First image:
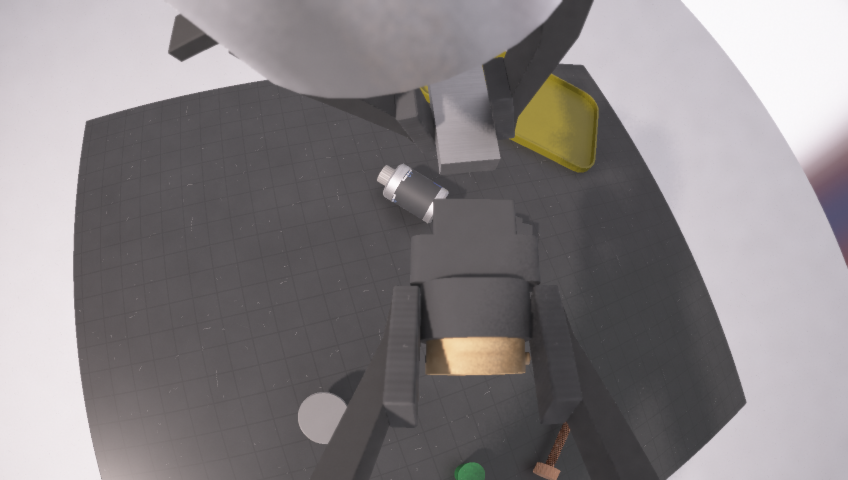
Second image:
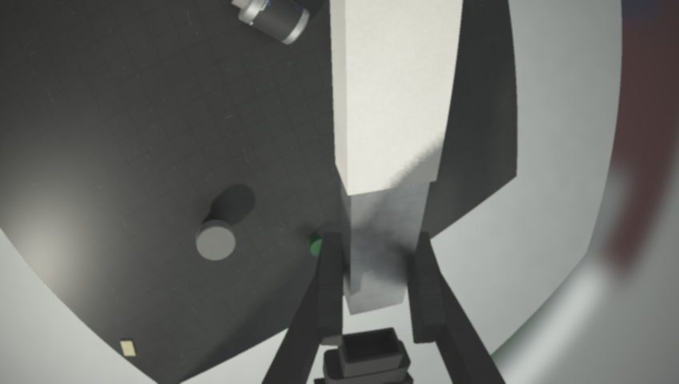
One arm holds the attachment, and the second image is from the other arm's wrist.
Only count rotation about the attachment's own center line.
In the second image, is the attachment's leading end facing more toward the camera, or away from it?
toward
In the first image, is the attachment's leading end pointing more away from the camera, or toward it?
away
